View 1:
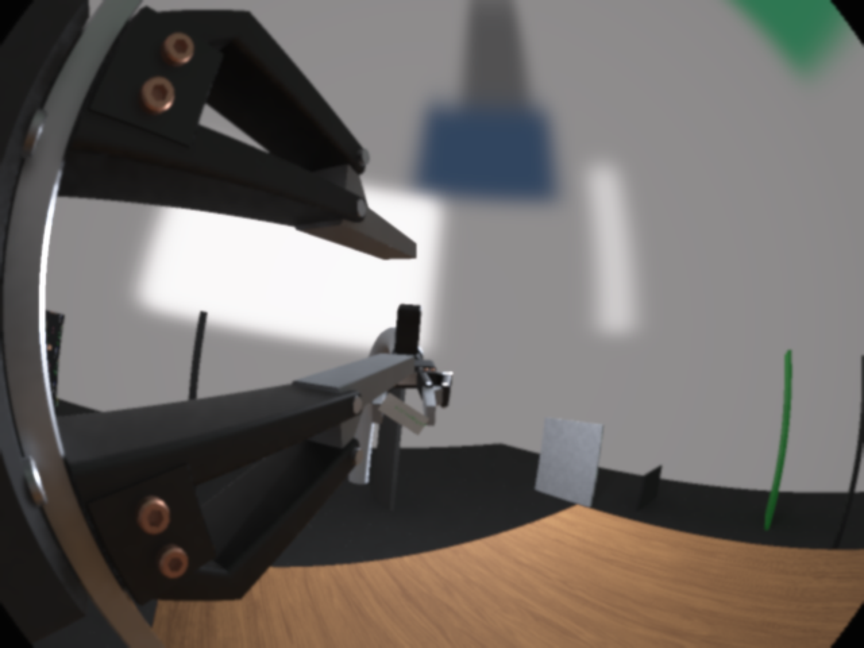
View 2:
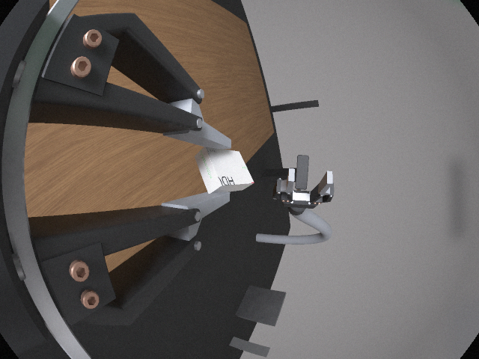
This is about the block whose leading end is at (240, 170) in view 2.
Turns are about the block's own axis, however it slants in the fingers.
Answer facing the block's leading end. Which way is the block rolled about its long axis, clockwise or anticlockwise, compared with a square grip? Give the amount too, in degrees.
Clockwise, 31°
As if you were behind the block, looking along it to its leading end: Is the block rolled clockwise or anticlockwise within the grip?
Anticlockwise
